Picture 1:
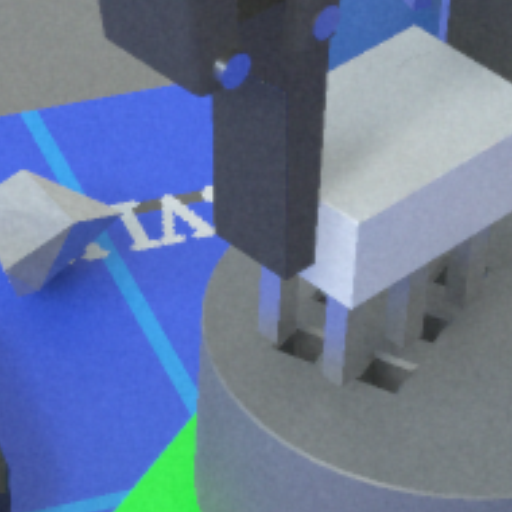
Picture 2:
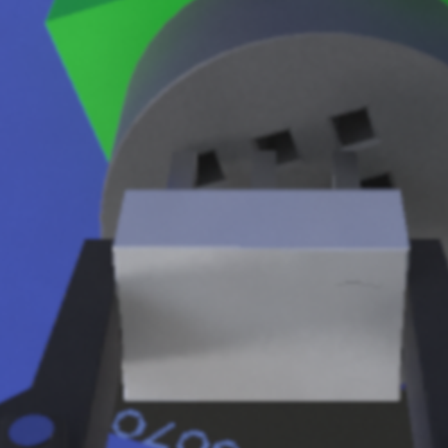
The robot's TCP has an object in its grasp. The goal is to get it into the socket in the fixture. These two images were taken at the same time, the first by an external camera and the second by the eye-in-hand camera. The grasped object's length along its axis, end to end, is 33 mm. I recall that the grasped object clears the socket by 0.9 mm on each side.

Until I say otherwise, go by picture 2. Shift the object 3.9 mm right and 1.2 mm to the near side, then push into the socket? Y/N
No. Twist the object 18° counterclockwise, as seen from its rear end. Then make that move, and slide it straight in.
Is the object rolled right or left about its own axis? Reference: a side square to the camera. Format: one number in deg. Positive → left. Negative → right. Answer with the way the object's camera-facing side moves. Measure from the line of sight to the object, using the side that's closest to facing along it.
1
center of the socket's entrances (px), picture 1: [383, 307]
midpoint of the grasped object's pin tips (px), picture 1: [370, 315]
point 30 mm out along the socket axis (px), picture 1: [400, 130]
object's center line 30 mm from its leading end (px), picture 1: [385, 136]
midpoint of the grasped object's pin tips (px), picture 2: [264, 195]
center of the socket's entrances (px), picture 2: [290, 183]
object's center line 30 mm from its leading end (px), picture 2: [262, 315]
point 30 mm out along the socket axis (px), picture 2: [292, 302]
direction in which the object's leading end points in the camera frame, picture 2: [0.00, -0.47, 0.88]
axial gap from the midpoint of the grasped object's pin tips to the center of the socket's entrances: 1.5 mm
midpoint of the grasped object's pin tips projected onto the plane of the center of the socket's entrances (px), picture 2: [264, 189]
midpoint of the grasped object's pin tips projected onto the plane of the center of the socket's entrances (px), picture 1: [369, 323]
